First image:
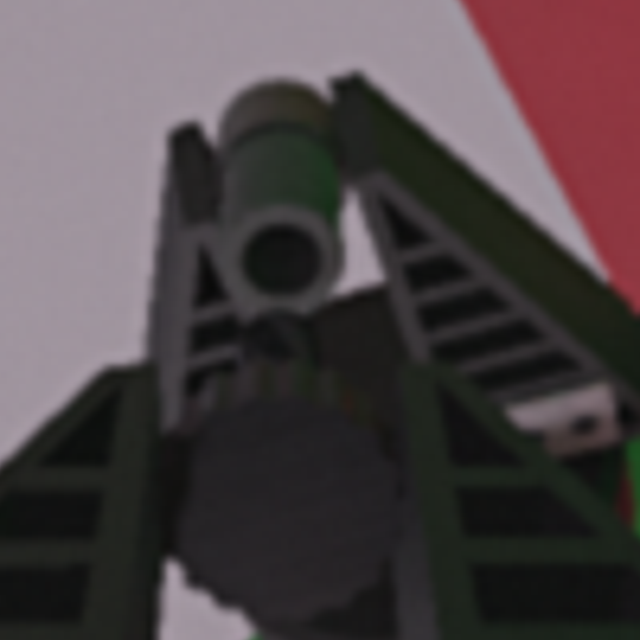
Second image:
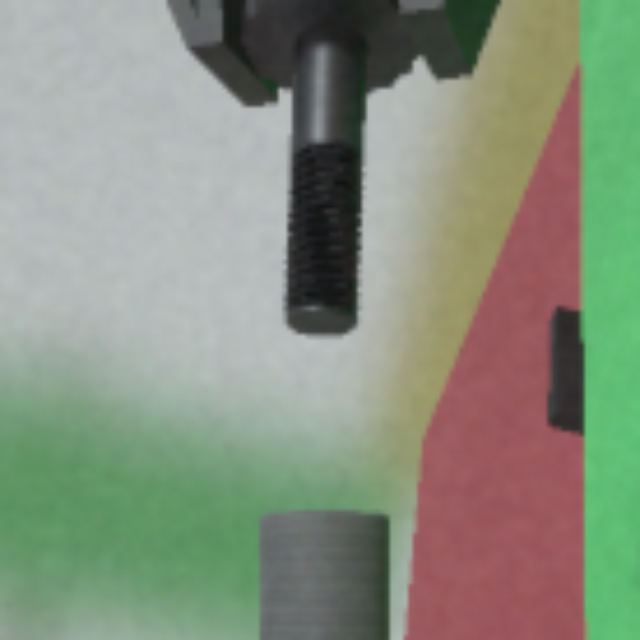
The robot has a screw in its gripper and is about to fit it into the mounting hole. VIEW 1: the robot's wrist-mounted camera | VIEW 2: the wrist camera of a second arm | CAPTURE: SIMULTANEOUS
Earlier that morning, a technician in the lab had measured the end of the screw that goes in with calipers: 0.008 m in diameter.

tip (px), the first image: (278, 343)
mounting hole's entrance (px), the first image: (282, 260)
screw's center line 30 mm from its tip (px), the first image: (279, 471)
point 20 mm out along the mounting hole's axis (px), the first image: (283, 345)
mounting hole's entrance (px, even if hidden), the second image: (324, 515)
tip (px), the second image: (321, 324)
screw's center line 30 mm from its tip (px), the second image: (331, 44)
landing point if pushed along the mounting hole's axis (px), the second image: (321, 515)
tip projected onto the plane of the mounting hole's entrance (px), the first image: (278, 260)
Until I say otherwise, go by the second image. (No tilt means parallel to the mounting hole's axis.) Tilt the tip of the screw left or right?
Right
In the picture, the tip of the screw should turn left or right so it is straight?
right
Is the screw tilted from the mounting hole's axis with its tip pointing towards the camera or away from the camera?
towards
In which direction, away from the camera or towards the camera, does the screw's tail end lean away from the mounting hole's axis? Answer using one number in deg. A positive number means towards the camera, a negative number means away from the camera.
-7
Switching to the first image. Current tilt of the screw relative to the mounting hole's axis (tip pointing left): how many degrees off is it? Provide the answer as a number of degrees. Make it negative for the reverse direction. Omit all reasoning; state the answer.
0
